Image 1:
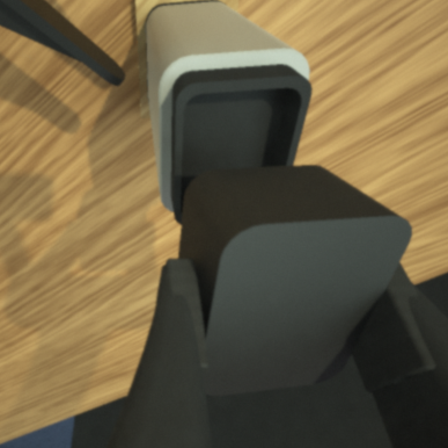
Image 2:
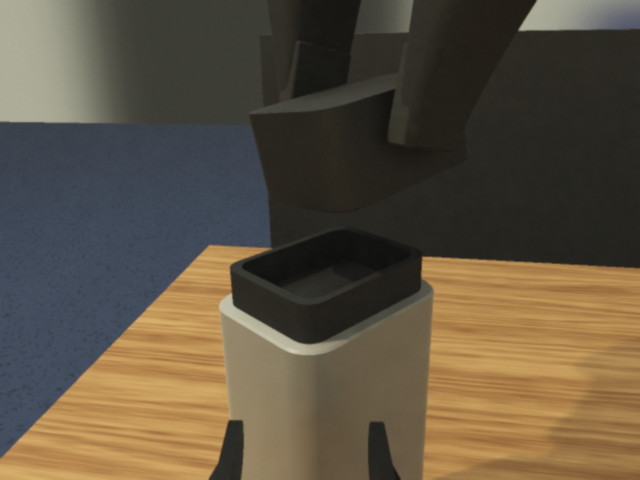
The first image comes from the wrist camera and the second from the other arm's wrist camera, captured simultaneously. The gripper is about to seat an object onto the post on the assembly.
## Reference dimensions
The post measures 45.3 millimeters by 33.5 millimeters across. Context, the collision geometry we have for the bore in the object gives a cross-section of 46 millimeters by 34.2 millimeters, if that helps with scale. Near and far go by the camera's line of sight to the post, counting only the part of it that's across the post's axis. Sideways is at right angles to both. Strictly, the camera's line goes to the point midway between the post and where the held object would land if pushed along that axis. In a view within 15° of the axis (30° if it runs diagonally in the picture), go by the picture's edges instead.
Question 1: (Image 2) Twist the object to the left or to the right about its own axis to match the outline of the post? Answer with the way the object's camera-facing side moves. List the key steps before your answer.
Across its leading end, its midline runs from [299, 207] to [428, 153]
Matched to the post, that would run from [304, 208] to [423, 153]
So it's rolled about 5° to the left
Answer: Right

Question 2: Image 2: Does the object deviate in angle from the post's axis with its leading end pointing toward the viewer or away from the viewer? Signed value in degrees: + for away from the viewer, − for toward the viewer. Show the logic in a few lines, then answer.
If it were straight, the object would be seen about 75° from end-on
It's seen about 76° from end-on
Its rear end leans 76 - 75 = 1° away from the viewer, so its leading end points toward the viewer
Answer: -1

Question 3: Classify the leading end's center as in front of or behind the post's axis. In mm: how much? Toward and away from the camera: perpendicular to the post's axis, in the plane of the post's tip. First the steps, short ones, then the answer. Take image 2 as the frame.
Image 2: leading end at [369, 178], post at [328, 259]
Image 1: leading end at [244, 251], post at [234, 162]
Let g be the gap along the axis, d the offset away from image 2's camera, and s the offset to the right in image 2
s ≈ 11.2 mm
In image 2 it looks 22.1 mm out along the axis: 0.92 g + 0.4 d - 0.02 s = 22.1
In image 1 it looks 22.7 mm out along the axis: 0.55 g + 0.8 d + 0.24 s = 22.7
Solving: g = 19.1 mm, d = 11.9 mm
Answer: Behind, 11.9 mm

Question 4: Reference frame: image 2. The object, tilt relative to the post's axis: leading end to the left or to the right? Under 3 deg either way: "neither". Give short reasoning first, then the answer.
Leading end at [369, 178]
20 mm back along its center line: [355, 105]
If it were straight, that would be at [370, 104]
The difference has a component of 14.1 px to the left
At about 3.82 px/mm, that's 14.1 / 3.82 = 3.7 mm
Its rear end leans asin(3.7 / 20) = 11° that way, so its leading end points to the right
Answer: Right
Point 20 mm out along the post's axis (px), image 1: [254, 204]
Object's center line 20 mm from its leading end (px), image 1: [283, 305]
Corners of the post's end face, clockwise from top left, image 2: [222, 266], [342, 224], [430, 252], [307, 309]
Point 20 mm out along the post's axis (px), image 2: [326, 187]
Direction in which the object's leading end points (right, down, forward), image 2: [0.20, 0.92, 0.33]
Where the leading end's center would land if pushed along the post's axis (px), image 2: [368, 242]
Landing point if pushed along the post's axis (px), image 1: [228, 209]

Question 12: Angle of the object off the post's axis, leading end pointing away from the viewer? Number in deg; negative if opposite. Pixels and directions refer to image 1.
3
